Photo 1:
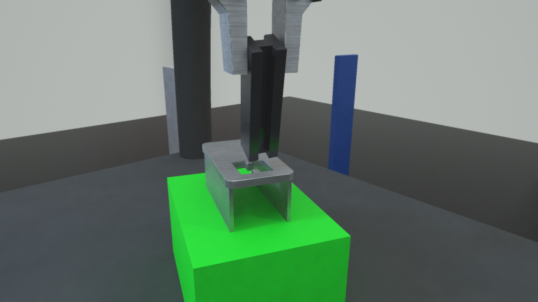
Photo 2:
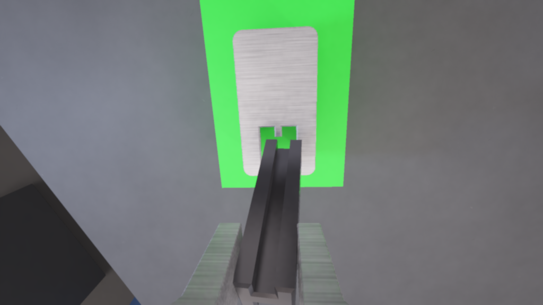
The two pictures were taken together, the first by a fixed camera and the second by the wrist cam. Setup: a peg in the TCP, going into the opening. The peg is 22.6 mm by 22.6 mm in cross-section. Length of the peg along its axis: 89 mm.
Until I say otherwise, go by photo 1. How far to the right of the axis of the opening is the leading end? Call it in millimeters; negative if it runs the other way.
+4.6

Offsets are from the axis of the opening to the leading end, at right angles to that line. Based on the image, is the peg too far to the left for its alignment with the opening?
No

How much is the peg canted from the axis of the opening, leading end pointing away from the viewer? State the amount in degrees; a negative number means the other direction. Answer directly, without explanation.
+22

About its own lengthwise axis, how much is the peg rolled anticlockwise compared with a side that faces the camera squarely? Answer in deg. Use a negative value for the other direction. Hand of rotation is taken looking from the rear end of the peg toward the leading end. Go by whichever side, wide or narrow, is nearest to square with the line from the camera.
+20

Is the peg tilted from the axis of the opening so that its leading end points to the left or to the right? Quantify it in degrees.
Left, 2°

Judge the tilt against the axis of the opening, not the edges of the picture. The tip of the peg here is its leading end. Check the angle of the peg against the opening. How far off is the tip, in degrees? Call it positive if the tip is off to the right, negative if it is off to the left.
-2°

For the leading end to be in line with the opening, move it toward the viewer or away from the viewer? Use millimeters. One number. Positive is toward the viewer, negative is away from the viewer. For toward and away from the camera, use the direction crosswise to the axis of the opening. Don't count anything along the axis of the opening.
+0.1

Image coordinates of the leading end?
(258, 151)

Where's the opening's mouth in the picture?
(252, 166)

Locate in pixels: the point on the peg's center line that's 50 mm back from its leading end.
(261, 95)

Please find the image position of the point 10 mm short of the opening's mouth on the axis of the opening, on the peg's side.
(252, 154)

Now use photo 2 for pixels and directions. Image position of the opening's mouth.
(278, 144)

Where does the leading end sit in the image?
(284, 152)

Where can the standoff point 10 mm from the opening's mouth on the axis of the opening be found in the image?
(278, 149)

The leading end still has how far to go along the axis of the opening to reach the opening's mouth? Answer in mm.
12.2 mm

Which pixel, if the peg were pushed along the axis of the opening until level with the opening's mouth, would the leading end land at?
(284, 146)

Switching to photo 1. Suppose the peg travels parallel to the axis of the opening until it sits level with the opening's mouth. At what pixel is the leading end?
(258, 166)
